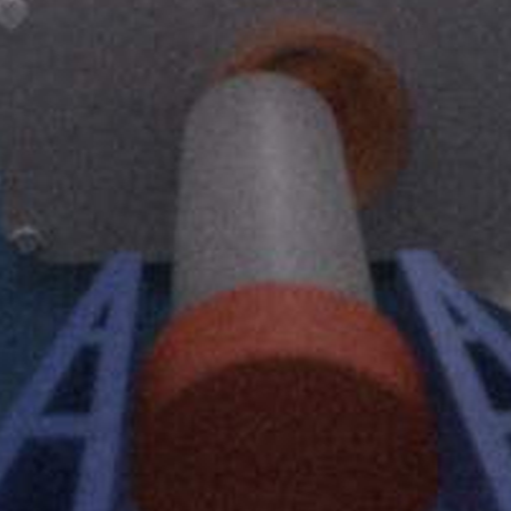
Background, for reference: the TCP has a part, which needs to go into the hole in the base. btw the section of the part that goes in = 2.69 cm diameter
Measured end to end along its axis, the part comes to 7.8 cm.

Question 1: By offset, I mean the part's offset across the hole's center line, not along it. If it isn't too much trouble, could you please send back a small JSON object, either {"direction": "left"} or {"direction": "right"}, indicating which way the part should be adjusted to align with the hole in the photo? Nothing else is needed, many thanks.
{"direction": "right"}
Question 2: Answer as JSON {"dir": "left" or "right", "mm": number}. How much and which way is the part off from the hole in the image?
{"dir": "left", "mm": 8.9}
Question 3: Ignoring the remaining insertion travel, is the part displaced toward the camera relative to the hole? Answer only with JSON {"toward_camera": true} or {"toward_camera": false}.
{"toward_camera": true}
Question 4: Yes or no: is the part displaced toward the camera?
Yes
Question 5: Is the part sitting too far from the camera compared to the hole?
No
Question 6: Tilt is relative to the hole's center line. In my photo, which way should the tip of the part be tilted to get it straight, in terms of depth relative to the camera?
Away from the camera
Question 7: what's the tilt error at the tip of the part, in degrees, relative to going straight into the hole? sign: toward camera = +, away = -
+3°
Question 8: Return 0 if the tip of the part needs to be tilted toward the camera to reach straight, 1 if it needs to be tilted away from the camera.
1
